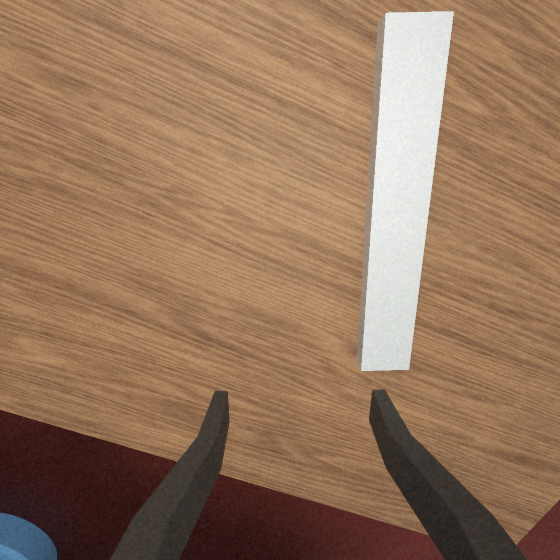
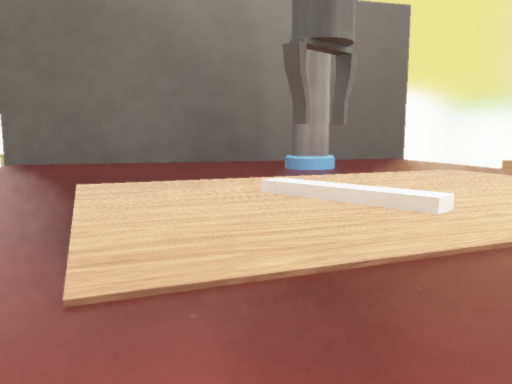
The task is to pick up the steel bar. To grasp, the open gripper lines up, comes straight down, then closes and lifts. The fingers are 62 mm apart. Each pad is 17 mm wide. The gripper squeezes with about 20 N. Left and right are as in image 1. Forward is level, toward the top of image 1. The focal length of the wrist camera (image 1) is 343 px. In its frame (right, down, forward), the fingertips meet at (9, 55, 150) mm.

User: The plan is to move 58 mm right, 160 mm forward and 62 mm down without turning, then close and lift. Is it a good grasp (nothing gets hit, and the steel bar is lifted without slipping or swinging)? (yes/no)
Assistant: no

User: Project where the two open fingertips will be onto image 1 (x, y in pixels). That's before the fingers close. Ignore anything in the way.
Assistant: (356, 19) and (494, 19)
